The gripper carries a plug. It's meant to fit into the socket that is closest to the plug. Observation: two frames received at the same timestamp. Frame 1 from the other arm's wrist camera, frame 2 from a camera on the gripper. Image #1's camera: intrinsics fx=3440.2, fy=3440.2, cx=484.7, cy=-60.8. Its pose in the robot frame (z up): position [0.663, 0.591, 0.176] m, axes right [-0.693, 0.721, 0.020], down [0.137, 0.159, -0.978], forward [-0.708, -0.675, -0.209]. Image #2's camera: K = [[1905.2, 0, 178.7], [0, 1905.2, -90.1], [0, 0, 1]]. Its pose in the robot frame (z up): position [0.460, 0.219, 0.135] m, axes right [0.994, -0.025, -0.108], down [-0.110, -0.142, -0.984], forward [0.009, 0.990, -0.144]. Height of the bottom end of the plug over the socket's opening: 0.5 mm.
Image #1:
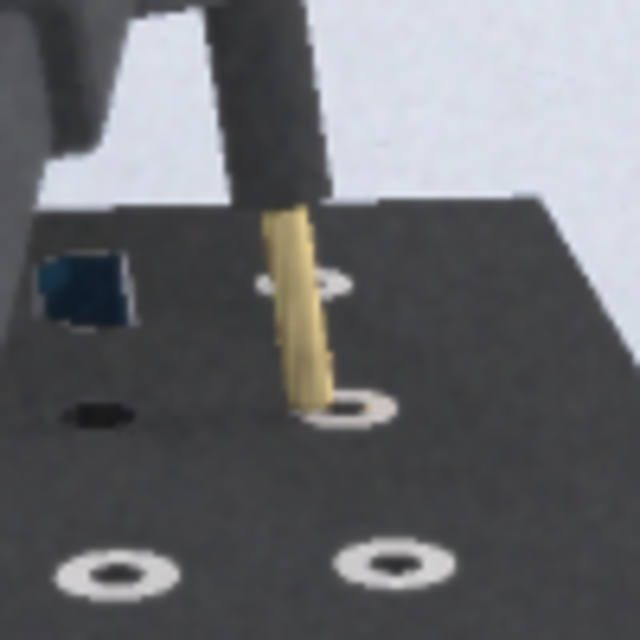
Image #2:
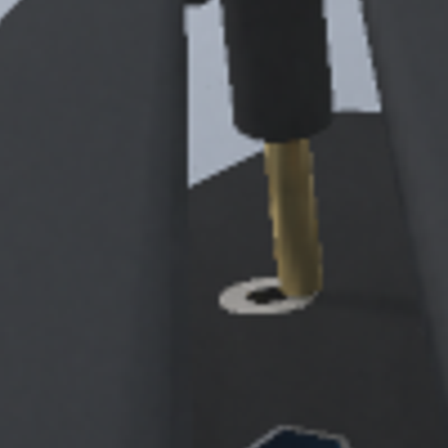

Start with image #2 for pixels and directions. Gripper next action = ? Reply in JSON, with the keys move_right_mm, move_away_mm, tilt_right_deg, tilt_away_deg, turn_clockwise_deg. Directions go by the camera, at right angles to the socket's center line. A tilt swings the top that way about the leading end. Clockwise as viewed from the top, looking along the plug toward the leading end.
{"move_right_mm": -3.1, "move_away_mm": 0.6, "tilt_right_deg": 0, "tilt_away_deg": 14, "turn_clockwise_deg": 0}
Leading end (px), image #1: (312, 408)
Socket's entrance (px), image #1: (344, 408)
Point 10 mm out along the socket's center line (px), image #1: (345, 297)
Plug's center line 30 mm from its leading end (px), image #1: (262, 65)
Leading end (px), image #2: (301, 289)
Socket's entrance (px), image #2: (268, 295)
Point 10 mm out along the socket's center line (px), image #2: (257, 191)
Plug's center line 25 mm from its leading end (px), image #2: (276, 46)
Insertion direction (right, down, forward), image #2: [0.11, 0.98, 0.14]
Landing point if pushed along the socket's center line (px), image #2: (302, 294)
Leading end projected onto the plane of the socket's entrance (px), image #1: (312, 414)

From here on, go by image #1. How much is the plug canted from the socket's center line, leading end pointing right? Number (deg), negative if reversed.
8.9

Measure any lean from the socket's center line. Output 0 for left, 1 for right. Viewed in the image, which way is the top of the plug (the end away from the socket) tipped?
0
